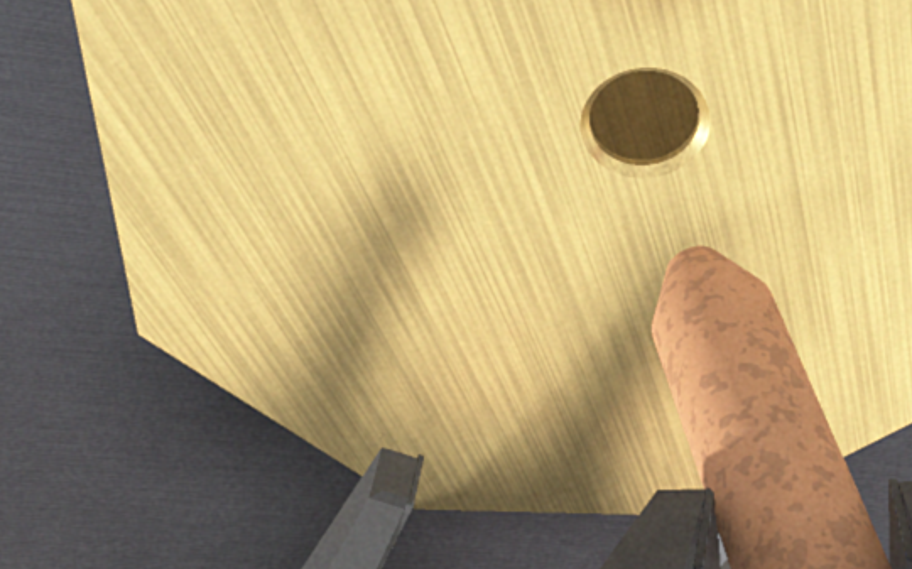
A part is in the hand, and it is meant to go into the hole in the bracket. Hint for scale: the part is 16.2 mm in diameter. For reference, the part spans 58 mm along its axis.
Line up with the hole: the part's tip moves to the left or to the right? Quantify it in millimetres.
left, 3.7 mm
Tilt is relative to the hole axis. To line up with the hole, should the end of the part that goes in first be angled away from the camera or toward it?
away
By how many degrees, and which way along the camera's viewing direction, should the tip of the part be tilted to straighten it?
2° away from the camera
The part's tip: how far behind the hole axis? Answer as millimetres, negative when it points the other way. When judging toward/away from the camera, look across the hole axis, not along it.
-3.0
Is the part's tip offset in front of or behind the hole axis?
in front
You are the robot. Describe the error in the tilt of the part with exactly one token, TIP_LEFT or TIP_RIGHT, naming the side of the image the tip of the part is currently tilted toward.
TIP_LEFT
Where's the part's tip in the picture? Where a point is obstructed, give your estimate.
[694, 268]
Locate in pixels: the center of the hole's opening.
[645, 124]
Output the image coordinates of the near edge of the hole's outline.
[637, 76]
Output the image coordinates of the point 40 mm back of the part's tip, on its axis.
[784, 503]
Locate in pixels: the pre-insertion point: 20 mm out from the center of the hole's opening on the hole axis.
[657, 205]
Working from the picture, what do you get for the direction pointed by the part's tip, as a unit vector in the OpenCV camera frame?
[-0.26, -0.74, 0.62]
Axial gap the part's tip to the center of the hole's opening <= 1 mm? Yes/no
no
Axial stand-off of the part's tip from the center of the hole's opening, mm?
37.9 mm
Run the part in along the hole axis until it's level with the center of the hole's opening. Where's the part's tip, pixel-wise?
[666, 104]
